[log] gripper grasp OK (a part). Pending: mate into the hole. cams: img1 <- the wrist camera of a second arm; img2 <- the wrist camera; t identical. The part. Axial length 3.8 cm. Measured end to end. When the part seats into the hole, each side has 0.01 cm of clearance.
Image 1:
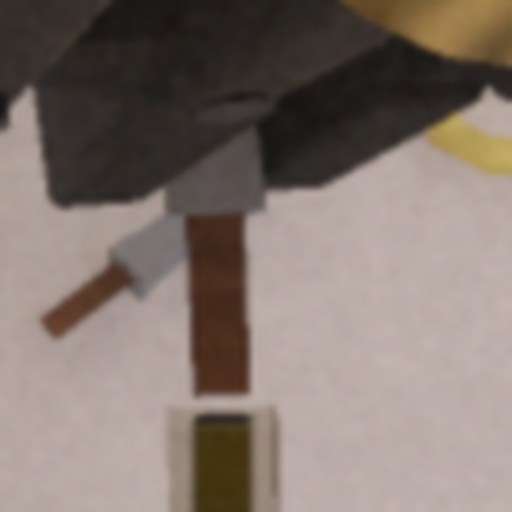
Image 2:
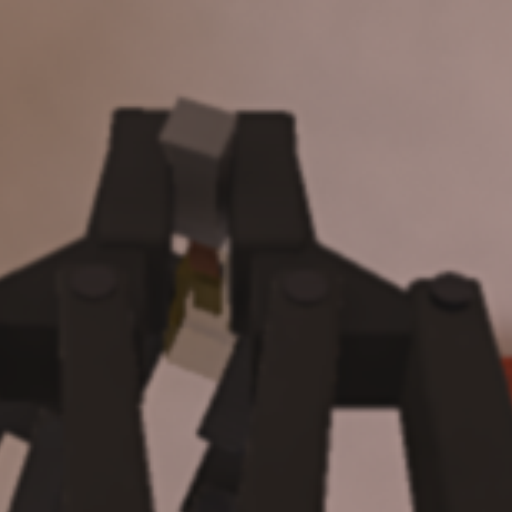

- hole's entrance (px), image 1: [222, 417]
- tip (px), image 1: [221, 393]
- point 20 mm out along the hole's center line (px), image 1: [218, 152]
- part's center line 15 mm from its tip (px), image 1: [213, 194]
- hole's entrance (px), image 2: [210, 265]
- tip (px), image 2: [206, 267]
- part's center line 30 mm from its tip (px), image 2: [200, 161]
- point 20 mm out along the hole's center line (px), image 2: [213, 197]
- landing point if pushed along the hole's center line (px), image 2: [206, 274]
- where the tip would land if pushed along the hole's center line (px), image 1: [221, 422]
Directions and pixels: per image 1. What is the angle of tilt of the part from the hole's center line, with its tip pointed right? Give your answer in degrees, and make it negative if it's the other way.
1.4
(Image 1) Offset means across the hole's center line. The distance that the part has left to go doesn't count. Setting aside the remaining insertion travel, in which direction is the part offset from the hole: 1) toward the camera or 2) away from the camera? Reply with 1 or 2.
1
